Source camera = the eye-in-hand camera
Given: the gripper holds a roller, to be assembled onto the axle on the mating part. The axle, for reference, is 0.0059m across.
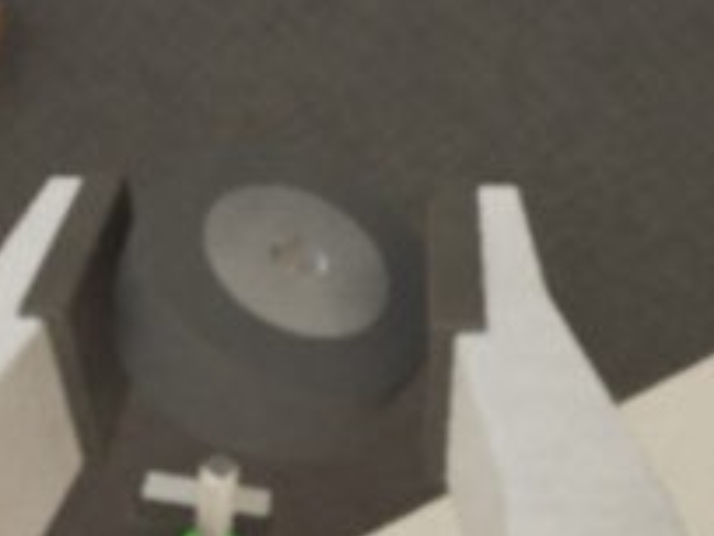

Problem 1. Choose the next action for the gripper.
Tilt the roller's tail end 15 degrees to the left, pivoting on its leading end. Shift the roller 2.7 mm to the left. Then push it straight on.
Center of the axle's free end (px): [220, 466]
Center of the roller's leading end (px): [255, 331]
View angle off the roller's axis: 43 degrees
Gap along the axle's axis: 33.6 mm
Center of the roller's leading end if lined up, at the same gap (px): [236, 328]
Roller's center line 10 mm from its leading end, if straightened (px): [262, 281]
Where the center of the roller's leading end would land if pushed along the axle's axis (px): [236, 470]
